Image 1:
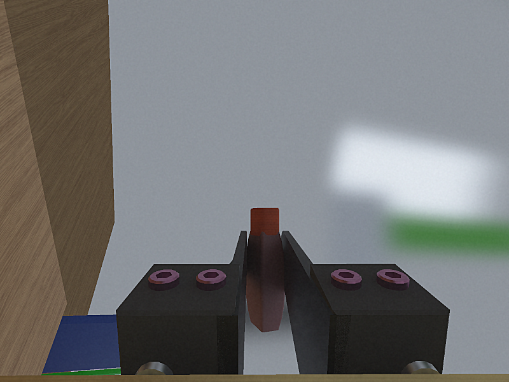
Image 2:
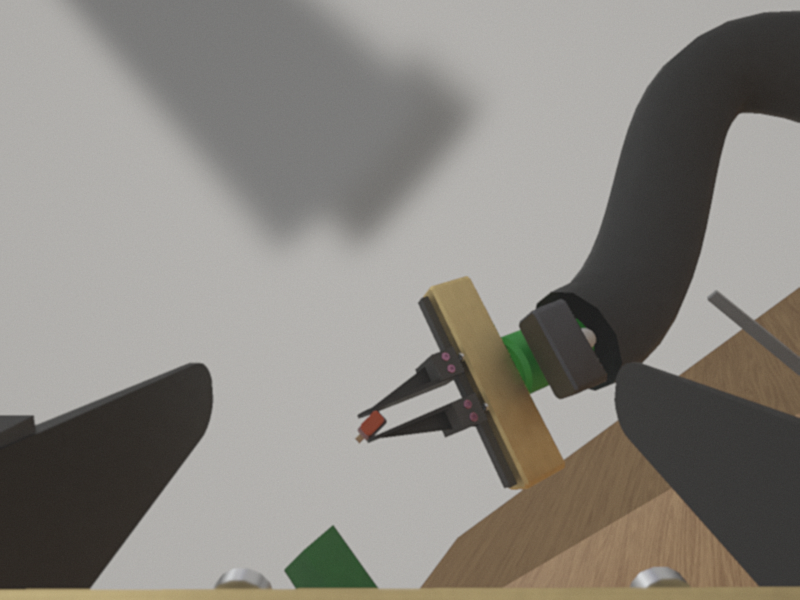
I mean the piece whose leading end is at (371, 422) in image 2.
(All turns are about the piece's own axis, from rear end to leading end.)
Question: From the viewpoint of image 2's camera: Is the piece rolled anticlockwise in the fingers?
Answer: yes
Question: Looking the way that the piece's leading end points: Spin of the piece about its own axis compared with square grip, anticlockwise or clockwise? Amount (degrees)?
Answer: 21° clockwise
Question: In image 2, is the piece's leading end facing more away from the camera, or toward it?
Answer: toward
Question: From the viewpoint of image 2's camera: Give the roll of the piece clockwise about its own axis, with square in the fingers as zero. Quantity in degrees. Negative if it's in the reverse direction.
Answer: -21
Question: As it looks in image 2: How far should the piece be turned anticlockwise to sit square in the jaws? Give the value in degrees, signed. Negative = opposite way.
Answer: -21
